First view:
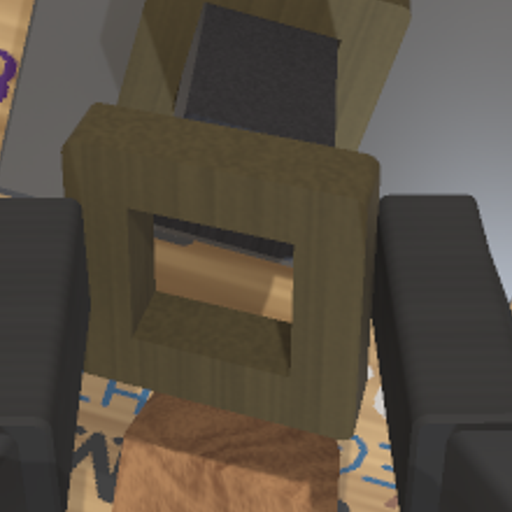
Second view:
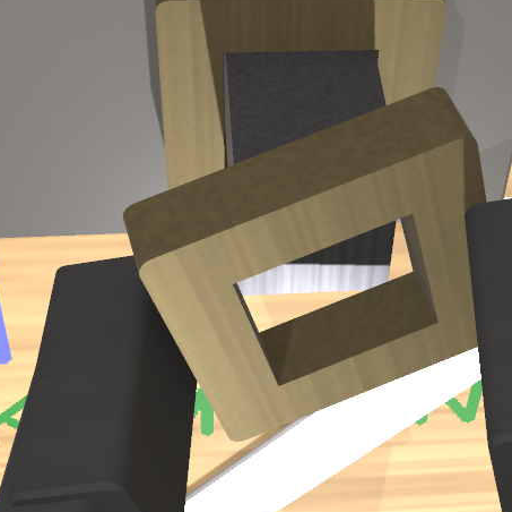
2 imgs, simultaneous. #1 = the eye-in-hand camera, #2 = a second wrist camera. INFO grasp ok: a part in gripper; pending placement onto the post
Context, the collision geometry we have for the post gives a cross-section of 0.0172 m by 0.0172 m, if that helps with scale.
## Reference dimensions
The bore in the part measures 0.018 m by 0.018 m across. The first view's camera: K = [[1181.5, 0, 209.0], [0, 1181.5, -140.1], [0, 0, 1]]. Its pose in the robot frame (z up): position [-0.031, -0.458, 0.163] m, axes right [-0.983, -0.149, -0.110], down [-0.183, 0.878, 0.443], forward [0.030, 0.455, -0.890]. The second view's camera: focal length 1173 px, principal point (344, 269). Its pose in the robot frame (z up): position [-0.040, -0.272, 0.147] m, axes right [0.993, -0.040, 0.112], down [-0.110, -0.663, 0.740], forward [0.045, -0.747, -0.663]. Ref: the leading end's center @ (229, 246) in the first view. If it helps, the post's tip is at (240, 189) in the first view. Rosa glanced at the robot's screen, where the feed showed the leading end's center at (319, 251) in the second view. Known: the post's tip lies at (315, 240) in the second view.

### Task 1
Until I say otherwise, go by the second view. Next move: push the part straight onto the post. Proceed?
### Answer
No. Tilt the part's tail end 12 degrees to the left, pivoting on its leading end. Twist it 15 degrees clockwise, as seen from its tail end. Move the part 3.7 mm away from the viewer. Then slide it straight on.
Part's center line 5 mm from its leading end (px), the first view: (216, 277)
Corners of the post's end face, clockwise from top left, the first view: (185, 111), (335, 153), (291, 262), (150, 223)
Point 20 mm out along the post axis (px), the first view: (222, 329)
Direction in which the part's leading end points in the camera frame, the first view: [0.31, -0.38, 0.87]
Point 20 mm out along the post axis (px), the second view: (335, 390)
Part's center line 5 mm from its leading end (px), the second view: (334, 286)
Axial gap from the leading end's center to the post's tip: 5.1 mm
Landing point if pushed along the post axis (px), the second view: (314, 215)
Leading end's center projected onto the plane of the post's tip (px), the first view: (234, 213)
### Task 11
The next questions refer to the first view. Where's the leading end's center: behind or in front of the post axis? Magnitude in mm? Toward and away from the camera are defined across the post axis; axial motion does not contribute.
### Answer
Behind, 3.7 mm
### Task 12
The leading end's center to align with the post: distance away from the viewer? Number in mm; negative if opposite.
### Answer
-3.7
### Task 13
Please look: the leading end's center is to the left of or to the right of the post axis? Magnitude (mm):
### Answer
Left, 0.3 mm
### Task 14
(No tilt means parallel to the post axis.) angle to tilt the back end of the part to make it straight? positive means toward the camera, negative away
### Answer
-2°
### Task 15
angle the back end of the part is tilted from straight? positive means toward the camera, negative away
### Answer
+2°
